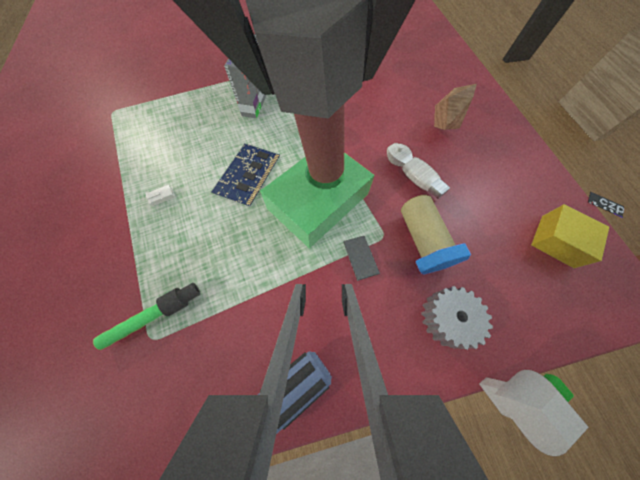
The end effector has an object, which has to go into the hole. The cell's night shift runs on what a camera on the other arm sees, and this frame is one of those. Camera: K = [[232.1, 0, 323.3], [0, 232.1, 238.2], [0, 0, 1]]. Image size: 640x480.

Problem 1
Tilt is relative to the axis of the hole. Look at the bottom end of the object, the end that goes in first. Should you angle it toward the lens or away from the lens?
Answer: toward
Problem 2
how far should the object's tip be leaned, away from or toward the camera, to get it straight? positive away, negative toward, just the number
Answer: -8°
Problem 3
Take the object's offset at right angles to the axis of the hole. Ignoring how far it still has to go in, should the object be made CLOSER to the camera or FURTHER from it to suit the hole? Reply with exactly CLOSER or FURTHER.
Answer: FURTHER
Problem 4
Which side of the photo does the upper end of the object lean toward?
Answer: The left.
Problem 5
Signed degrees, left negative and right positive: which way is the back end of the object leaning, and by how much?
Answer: -6°
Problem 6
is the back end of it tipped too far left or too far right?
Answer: left
